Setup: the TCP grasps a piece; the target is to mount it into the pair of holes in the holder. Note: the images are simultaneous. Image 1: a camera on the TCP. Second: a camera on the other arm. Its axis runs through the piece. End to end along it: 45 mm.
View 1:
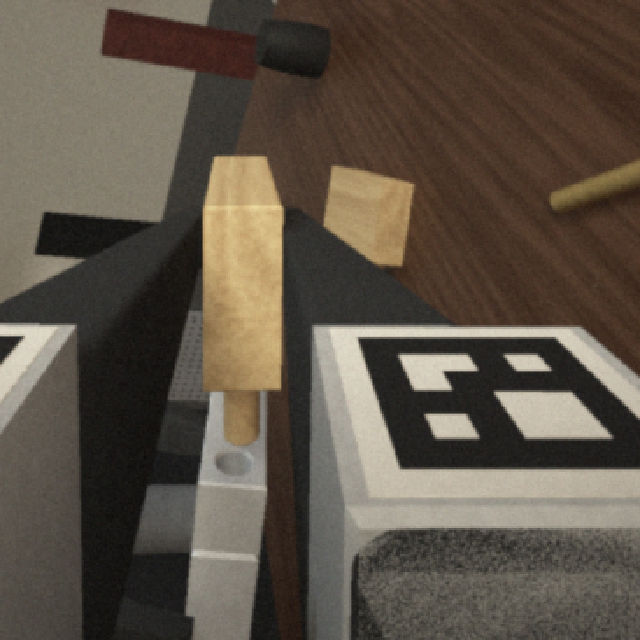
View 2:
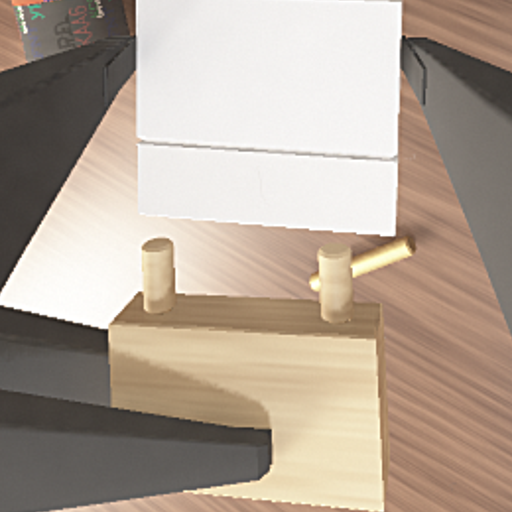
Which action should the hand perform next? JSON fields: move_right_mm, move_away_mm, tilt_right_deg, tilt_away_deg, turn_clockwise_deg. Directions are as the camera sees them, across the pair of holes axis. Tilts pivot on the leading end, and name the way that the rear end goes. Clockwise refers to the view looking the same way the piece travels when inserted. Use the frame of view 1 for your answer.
{"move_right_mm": 0.0, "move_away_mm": 5.3, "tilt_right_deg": 5, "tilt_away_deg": -4, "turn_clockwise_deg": 3}
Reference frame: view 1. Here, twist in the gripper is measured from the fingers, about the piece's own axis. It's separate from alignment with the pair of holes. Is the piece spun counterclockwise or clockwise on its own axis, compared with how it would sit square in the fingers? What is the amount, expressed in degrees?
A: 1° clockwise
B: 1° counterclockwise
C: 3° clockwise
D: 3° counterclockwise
D
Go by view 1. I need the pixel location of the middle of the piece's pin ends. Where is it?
(240, 385)
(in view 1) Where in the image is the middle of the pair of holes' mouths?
(238, 402)
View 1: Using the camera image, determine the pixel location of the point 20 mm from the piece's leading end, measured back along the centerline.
(241, 294)
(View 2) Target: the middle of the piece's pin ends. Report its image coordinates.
(243, 245)
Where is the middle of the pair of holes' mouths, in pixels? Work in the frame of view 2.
(270, 210)
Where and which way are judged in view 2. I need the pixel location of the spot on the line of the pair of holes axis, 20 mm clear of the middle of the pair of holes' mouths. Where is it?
(269, 306)
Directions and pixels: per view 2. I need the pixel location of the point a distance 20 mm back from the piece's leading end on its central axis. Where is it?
(248, 346)
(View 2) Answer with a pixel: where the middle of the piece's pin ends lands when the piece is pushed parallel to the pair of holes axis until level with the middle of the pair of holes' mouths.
(244, 208)
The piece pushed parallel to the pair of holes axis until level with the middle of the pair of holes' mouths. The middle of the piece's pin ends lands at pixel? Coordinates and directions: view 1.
(237, 417)
